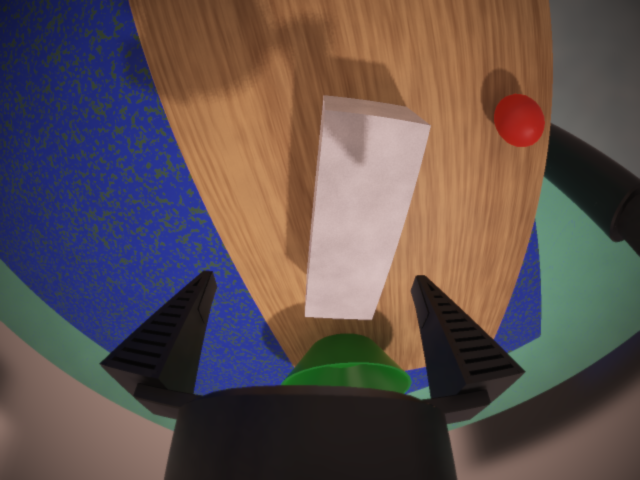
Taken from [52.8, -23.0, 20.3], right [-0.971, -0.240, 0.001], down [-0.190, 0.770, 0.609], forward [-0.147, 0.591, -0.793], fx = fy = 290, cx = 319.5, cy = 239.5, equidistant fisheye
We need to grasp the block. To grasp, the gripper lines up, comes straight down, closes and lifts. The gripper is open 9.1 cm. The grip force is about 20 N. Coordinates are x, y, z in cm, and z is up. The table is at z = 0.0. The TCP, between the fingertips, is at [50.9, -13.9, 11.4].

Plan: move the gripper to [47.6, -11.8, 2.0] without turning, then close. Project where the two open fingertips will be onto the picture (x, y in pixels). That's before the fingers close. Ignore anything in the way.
[291, 218] and [408, 221]

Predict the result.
It's held firmly, and lifts cleanly.

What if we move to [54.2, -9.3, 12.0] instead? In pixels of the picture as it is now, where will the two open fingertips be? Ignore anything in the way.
[159, 328] and [318, 341]

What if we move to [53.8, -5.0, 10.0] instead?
[184, 340] and [309, 349]

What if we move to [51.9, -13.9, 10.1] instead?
[202, 256] and [388, 260]

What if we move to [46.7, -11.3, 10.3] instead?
[294, 312] and [448, 310]

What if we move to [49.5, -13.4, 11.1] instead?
[244, 287] and [430, 289]

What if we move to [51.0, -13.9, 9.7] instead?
[221, 255] and [402, 259]

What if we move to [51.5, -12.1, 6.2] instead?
[227, 239] and [372, 242]

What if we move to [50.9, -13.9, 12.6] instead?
[208, 299] and [419, 303]
